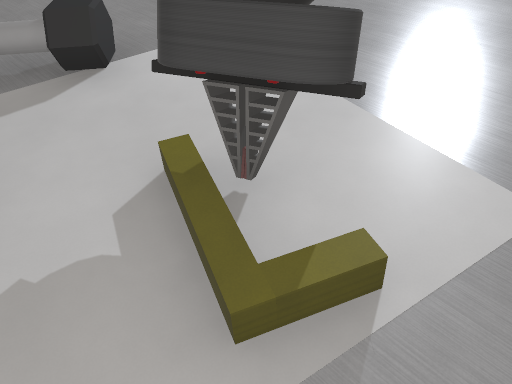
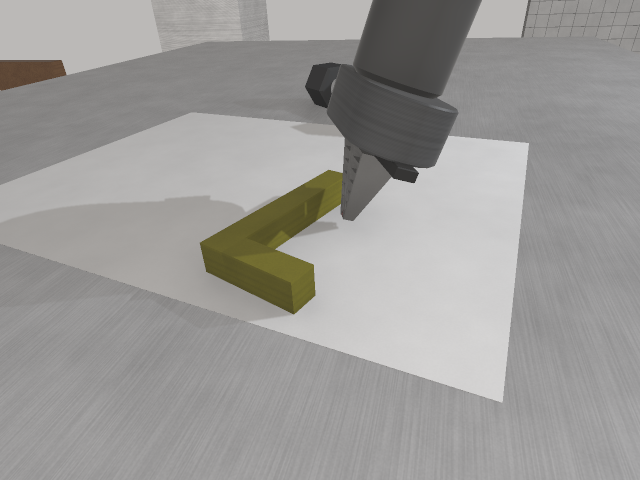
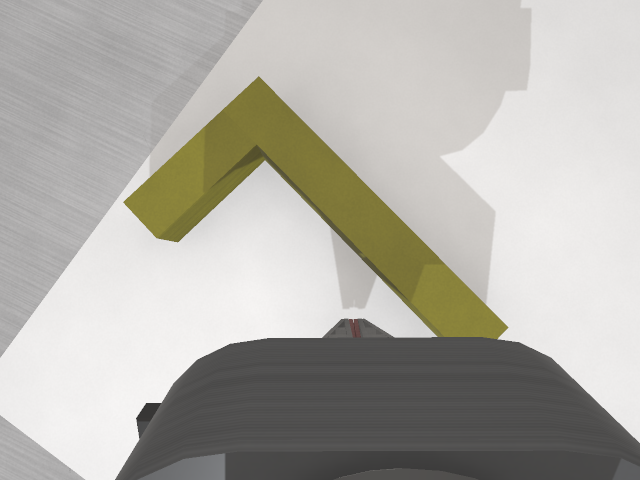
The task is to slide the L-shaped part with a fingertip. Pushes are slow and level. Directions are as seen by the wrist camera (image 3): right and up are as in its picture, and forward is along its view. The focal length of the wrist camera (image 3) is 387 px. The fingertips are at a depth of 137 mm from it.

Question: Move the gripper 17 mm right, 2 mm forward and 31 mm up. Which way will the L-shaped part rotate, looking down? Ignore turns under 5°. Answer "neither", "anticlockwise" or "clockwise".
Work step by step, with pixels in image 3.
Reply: The push goes from (352, 327) to (399, 238).
In image 3, it goes mostly up.
The center of mass is at (314, 208).
The push's line passes right of the center of mass.
Pushing up, right of the center of mass, turns it counterclockwise.
Answer: anticlockwise
